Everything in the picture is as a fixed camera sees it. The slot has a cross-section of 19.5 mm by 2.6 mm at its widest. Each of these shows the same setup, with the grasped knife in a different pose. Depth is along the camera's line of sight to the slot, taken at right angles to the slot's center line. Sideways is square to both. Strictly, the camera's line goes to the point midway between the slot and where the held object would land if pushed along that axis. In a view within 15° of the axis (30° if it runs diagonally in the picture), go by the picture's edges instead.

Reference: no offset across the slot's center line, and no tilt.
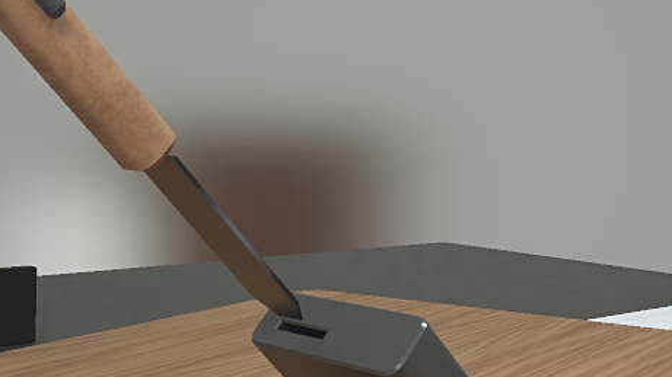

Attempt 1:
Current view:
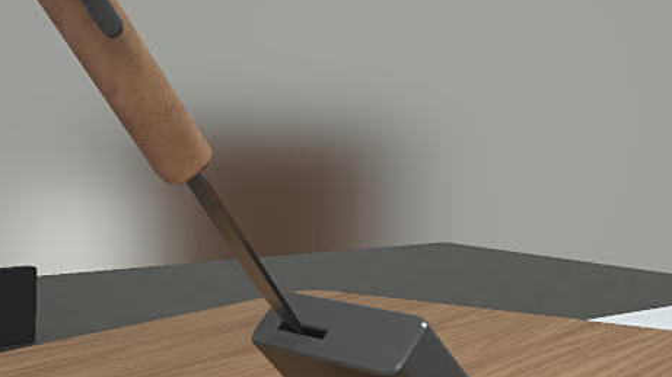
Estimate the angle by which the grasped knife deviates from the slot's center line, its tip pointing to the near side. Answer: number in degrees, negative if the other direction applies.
-8
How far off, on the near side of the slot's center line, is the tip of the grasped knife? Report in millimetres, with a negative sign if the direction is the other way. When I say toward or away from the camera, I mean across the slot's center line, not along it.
-1.4
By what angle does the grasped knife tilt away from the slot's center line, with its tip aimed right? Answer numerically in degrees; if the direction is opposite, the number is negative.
-5
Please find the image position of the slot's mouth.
[300, 329]
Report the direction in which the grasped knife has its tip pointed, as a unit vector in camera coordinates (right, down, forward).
[0.33, 0.72, 0.61]
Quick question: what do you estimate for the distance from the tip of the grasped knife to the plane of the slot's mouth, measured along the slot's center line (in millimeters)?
1.6 mm

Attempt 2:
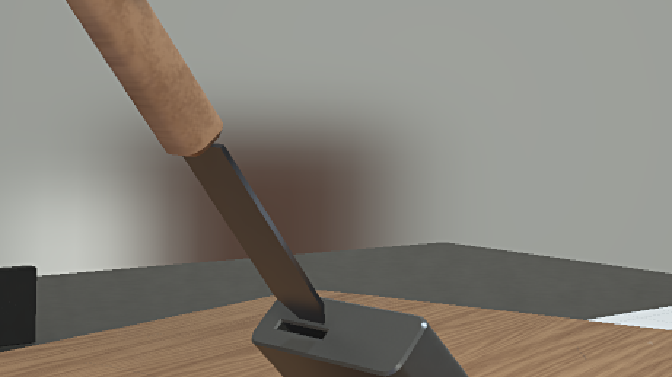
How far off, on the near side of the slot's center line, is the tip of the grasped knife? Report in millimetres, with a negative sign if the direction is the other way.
+4.1
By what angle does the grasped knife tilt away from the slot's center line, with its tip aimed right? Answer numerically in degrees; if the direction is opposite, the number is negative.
-6
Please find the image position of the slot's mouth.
[300, 329]
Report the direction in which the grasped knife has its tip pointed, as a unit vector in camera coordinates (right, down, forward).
[0.39, 0.77, 0.50]
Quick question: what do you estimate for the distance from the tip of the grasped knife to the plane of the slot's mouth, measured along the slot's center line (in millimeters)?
2.7 mm

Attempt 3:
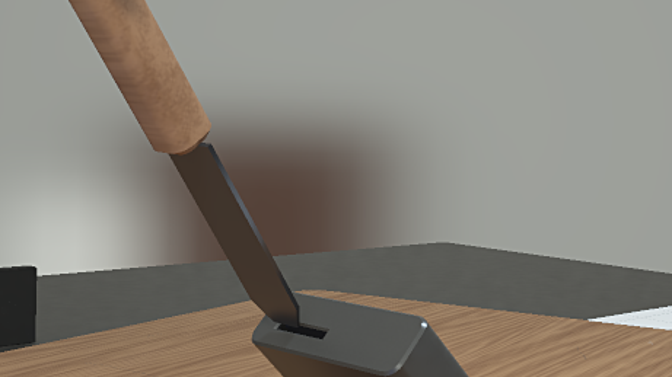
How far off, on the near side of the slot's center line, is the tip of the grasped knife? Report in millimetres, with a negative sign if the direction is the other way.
-4.5
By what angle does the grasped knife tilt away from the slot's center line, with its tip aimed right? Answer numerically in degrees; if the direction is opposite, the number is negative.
-9
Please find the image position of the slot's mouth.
[300, 329]
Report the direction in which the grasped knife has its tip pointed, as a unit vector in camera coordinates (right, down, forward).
[0.34, 0.80, 0.49]
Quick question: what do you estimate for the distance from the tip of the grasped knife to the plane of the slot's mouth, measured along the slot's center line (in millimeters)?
1.4 mm

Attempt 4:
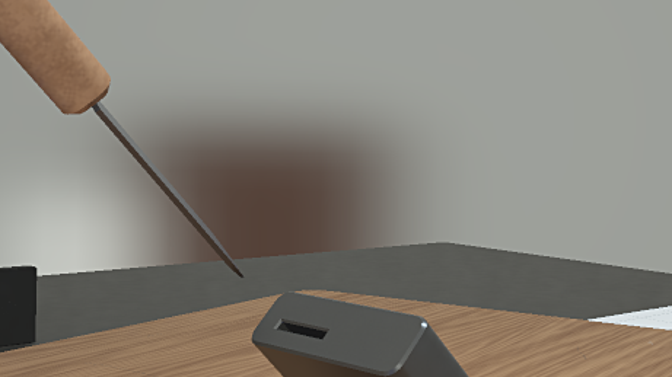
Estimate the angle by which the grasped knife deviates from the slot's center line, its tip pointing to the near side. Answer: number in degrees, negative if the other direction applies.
-3
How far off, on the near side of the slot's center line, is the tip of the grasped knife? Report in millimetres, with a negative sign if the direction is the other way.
+2.0
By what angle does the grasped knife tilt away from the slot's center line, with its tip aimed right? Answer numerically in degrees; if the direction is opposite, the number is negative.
0
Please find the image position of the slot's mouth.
[300, 329]
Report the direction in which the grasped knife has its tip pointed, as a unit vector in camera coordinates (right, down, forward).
[0.45, 0.70, 0.56]
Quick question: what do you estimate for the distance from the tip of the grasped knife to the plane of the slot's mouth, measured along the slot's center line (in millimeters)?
29.4 mm

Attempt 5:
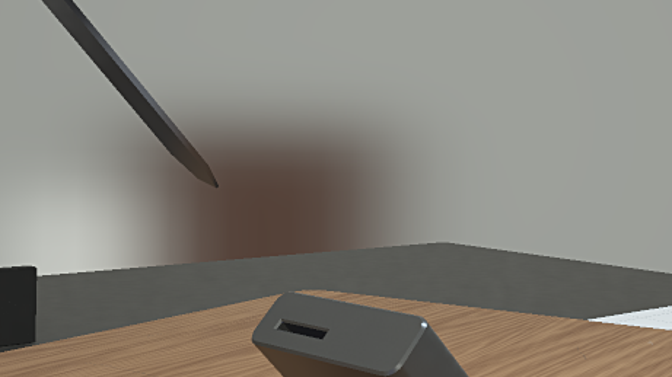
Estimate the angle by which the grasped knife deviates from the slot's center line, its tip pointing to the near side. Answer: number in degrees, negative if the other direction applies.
0
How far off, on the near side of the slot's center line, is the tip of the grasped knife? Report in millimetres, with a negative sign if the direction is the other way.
+13.8
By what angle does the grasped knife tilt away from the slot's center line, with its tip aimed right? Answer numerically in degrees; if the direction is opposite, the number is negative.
0
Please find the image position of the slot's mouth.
[300, 329]
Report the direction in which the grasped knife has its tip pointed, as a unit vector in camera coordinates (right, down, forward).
[0.47, 0.71, 0.52]
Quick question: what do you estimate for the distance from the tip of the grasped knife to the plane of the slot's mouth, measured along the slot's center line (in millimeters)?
60.4 mm

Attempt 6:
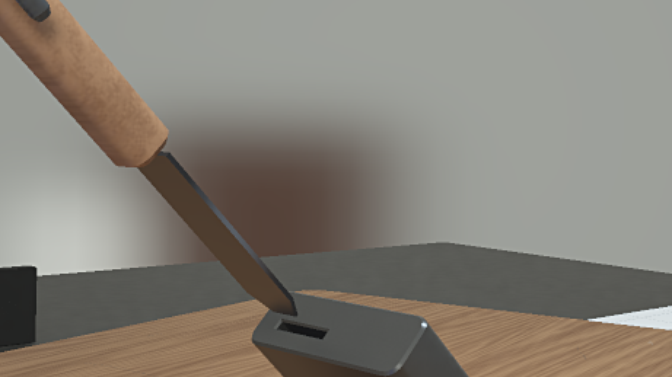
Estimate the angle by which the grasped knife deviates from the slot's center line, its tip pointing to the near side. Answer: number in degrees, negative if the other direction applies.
0
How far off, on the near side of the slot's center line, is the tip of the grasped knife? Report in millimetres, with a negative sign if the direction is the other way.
0.0
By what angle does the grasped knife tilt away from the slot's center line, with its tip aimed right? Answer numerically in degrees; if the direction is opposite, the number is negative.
0
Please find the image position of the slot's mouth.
[300, 329]
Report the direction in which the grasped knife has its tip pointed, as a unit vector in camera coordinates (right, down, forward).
[0.47, 0.71, 0.53]
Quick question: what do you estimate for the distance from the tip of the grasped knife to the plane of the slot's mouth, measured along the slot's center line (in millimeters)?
7.3 mm
